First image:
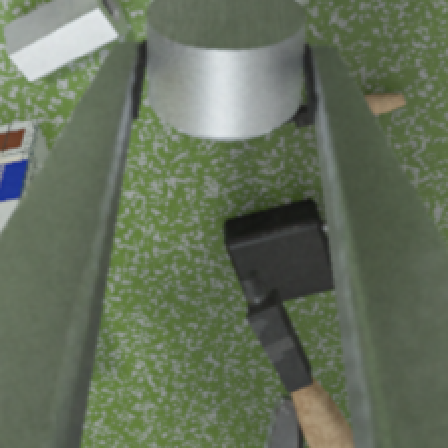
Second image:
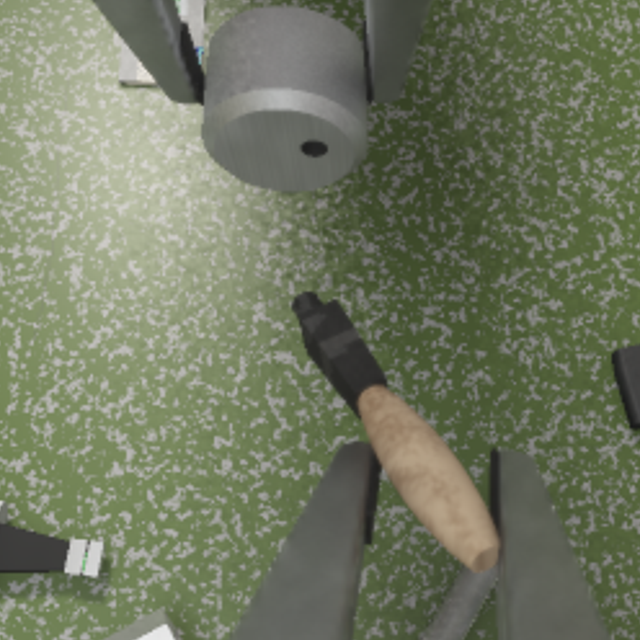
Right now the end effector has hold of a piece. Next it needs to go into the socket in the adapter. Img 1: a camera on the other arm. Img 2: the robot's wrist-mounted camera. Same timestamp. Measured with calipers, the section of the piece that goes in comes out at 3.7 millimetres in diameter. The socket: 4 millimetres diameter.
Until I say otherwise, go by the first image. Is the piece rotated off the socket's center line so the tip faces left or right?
Left
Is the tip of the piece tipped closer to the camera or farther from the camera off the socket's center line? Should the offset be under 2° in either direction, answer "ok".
Farther
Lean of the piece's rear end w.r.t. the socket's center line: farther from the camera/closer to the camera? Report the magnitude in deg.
21° closer
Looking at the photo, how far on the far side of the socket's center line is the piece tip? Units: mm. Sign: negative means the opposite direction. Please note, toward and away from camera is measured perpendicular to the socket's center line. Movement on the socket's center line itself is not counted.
-6.4
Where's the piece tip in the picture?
(247, 275)
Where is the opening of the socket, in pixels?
(251, 107)
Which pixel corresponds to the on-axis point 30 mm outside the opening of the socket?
(246, 257)
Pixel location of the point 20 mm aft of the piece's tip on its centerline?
(302, 383)
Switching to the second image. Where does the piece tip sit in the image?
(304, 302)
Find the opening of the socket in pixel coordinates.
(314, 148)
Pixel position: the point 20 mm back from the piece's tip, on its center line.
(374, 400)
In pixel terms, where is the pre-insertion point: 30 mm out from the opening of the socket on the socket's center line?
(308, 337)
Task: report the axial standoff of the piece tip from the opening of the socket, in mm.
28.0
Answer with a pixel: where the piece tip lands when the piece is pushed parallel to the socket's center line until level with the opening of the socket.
(310, 121)
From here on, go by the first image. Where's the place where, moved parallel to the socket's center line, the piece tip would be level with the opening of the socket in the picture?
(252, 130)
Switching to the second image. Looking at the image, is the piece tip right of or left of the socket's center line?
Left
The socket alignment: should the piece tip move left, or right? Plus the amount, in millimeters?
0.6 mm right
